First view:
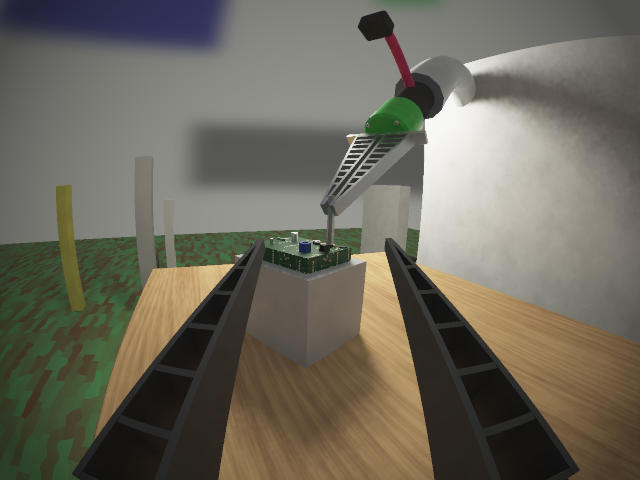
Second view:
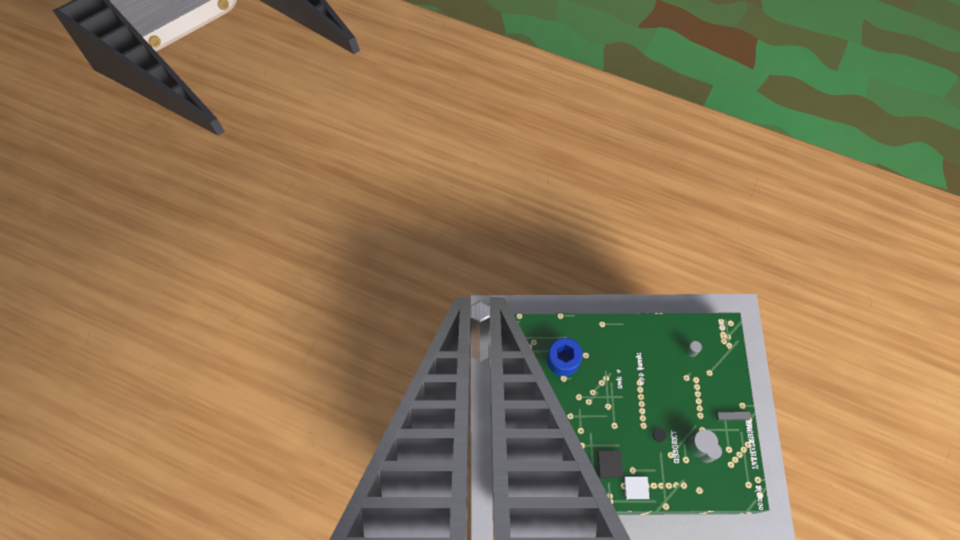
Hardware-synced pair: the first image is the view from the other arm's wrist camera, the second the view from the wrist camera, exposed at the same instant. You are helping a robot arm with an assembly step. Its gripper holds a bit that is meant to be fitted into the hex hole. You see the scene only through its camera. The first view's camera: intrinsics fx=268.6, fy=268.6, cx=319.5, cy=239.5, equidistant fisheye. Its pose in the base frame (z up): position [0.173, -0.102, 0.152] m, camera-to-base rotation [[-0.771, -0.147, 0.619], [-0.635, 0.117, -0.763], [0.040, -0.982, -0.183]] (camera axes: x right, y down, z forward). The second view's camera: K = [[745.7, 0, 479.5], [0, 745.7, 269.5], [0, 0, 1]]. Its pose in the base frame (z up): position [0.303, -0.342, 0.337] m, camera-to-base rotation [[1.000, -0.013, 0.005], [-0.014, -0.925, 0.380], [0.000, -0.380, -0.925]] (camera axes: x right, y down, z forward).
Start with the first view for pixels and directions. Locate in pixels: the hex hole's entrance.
(305, 242)
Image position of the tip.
(329, 244)
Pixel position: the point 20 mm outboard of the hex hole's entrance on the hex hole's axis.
(305, 220)
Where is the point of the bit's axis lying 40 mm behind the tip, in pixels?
(331, 196)
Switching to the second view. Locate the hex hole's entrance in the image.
(565, 353)
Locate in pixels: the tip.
(479, 352)
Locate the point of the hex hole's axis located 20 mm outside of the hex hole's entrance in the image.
(572, 334)
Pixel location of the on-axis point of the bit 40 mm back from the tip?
(480, 311)
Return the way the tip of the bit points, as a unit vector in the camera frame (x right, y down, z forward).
[0.00, 0.38, 0.92]
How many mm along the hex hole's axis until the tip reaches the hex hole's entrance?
3 mm
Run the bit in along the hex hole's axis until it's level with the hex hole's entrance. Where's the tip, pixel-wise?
(479, 355)
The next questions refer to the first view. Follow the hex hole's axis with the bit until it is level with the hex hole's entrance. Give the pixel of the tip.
(329, 247)
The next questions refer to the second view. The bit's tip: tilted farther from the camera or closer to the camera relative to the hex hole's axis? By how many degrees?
0.0°
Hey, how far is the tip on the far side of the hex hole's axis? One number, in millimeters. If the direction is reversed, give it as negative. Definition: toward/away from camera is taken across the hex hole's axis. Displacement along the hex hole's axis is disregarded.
-6
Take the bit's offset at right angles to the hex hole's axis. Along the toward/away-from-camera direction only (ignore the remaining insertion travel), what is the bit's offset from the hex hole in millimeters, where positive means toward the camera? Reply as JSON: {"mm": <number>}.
{"mm": 6}
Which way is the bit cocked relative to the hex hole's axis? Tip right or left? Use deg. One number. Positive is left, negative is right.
0.0
